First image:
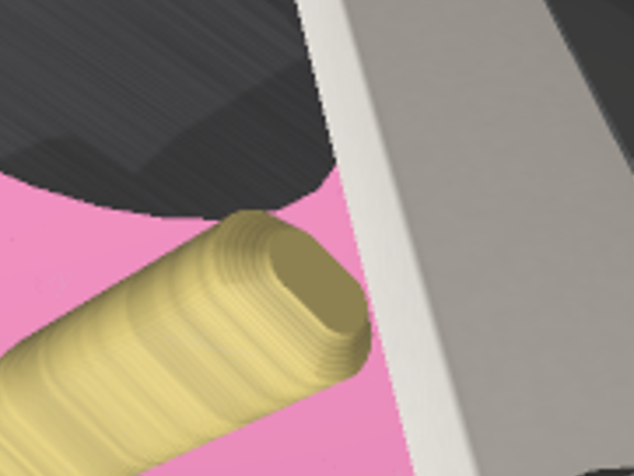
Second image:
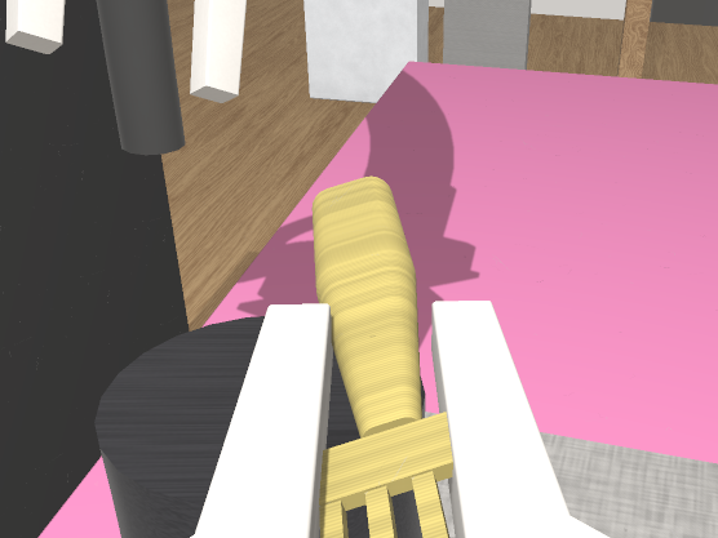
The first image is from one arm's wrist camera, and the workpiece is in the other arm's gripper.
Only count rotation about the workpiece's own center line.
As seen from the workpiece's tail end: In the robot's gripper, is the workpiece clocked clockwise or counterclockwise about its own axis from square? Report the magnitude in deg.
16 degrees counterclockwise
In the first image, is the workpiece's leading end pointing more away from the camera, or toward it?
Toward
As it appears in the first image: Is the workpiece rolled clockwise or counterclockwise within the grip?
Clockwise
